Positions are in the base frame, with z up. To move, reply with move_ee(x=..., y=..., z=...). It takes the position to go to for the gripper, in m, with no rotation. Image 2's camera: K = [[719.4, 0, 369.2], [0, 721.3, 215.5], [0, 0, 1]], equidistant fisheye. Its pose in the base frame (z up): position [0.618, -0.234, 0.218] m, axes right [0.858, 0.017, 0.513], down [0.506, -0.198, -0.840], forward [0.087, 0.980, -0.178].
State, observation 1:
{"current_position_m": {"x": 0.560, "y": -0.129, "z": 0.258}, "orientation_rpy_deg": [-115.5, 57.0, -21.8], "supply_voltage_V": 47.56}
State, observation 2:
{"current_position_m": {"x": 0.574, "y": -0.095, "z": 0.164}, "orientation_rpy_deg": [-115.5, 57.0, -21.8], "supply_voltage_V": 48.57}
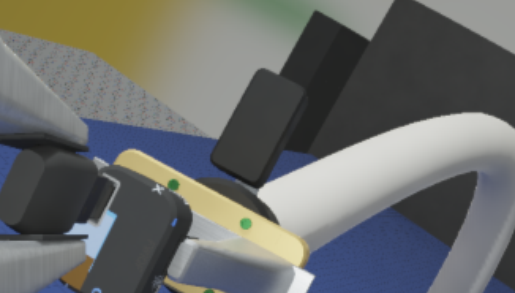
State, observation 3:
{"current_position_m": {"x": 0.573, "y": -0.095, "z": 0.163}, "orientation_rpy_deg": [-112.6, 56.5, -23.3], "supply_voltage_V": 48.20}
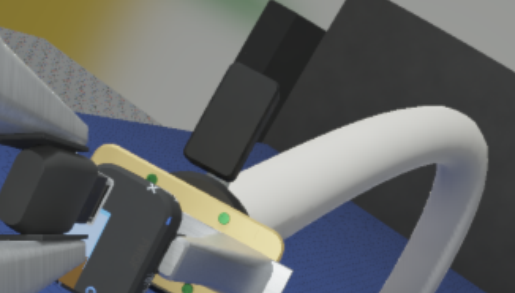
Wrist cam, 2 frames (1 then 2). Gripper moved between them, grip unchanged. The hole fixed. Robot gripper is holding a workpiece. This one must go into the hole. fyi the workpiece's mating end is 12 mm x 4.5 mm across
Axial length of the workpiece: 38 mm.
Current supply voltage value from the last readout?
48.20 V

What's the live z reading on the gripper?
0.163 m

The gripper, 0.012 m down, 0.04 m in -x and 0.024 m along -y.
move_ee(x=0.533, y=-0.119, z=0.151)
